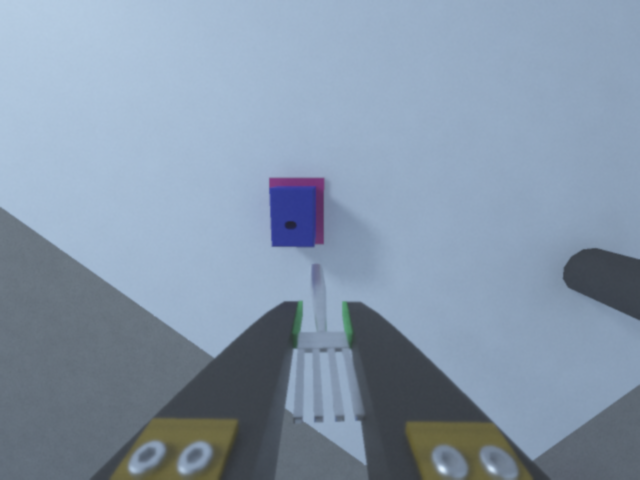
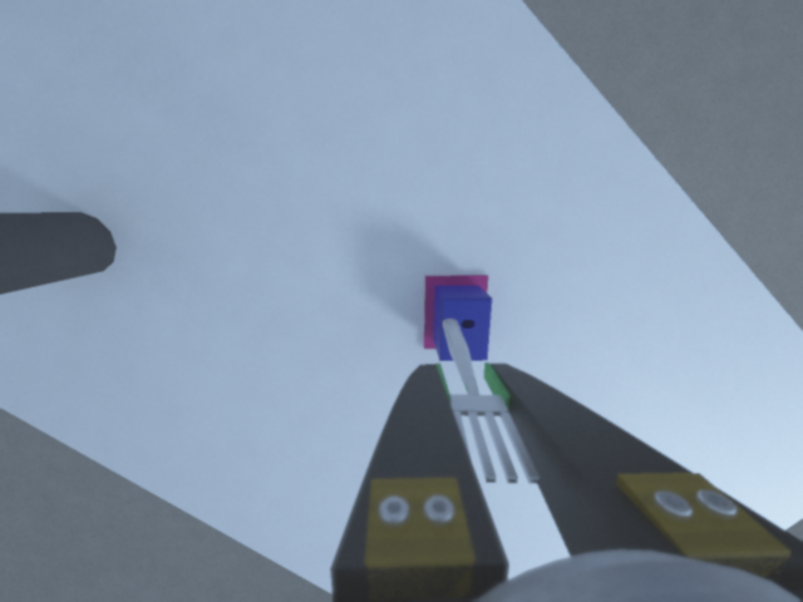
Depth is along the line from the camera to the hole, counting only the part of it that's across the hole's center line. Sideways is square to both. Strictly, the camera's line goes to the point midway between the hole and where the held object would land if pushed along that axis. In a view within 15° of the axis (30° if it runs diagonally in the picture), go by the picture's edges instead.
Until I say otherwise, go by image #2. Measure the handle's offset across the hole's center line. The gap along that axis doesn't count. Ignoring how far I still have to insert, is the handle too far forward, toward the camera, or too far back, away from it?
It's too far forward.
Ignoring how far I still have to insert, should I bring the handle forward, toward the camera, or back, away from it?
I should bring it back.
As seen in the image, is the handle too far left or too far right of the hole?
Too far left
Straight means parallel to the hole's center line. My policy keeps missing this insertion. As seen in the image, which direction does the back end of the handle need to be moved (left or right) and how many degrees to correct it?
Right, 2.8 degrees
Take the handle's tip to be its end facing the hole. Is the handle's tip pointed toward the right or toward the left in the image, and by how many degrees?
Toward the right, 2.8°
